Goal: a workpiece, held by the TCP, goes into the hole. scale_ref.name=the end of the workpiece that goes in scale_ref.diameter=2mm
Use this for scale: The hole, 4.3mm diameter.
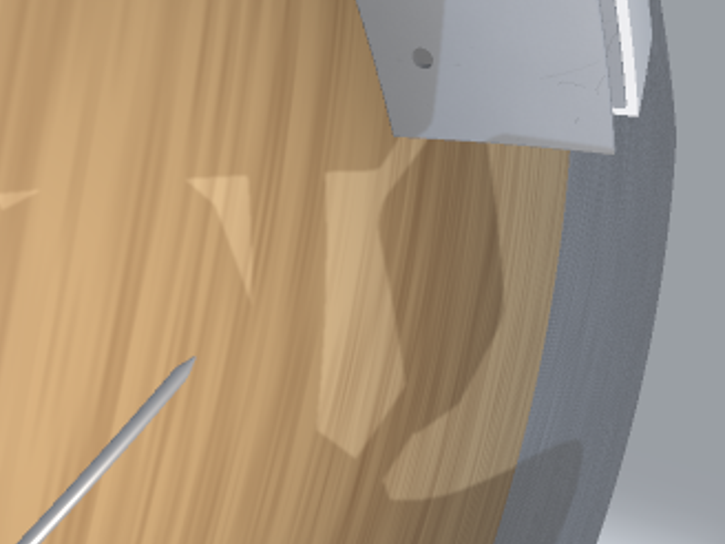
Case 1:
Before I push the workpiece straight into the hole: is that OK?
Yes. It's lined up and straight, so slide it straight in.

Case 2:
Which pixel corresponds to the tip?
[195, 356]

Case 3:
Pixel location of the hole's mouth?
[422, 58]

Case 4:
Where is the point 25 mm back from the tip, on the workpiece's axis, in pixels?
[62, 506]

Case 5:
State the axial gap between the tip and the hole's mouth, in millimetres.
81.5 mm

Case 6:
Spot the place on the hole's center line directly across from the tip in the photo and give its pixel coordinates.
[190, 352]

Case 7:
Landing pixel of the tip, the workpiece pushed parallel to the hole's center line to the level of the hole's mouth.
[425, 61]

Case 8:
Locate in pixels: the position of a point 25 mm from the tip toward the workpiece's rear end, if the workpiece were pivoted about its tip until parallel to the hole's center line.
[63, 507]
